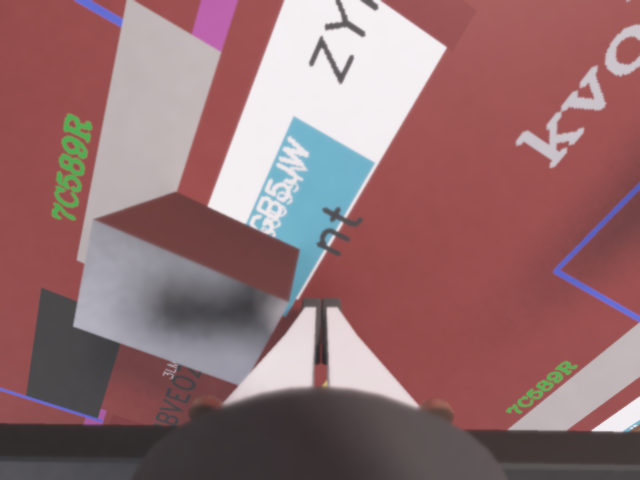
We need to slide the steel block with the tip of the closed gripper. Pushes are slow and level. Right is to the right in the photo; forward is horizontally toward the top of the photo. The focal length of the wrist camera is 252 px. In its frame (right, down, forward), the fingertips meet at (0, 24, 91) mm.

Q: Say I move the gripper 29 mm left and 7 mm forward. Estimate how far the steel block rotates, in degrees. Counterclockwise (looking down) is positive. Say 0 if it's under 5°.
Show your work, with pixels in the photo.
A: The push goes from (321, 307) to (238, 289).
In the photo, it goes mostly left.
The center of mass is at (206, 281). Projected to the push's height, it's at (220, 264).
The push's line passes below the center of mass.
Pushing left, below the center of mass, turns it clockwise.
Answer: -12
